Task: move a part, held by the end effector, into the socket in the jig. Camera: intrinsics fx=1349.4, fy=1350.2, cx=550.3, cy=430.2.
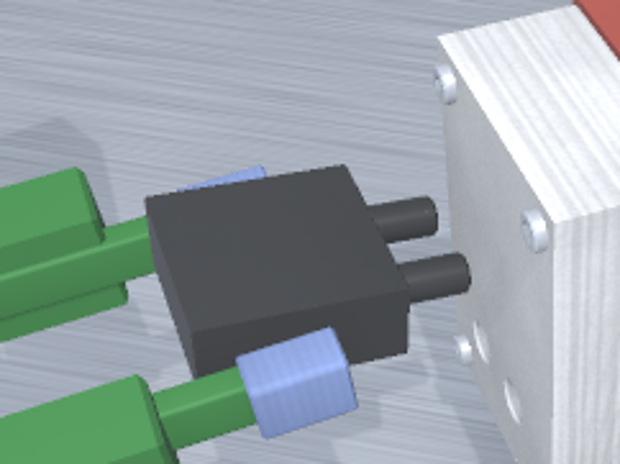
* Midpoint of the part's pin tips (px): (448, 242)
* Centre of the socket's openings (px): (497, 370)
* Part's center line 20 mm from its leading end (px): (340, 263)
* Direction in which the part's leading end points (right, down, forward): [0.91, -0.22, 0.34]
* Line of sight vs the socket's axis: 77°
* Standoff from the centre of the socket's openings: 4 mm
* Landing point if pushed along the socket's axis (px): (469, 237)
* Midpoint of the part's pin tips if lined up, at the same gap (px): (476, 376)

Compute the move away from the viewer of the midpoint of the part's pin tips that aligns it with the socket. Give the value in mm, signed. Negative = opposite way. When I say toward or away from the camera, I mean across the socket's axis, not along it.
8

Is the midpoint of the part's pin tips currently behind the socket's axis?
No

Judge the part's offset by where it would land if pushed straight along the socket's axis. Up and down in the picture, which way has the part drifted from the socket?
Up

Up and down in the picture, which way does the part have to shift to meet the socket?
Down

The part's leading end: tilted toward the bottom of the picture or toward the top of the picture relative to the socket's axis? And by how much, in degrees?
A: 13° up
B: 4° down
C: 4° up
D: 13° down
B

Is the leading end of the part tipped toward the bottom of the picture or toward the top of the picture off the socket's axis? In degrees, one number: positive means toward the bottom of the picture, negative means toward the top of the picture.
4

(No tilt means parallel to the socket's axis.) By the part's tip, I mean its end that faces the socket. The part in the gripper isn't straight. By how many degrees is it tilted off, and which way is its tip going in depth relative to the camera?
5°, tip away from the camera
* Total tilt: 6°
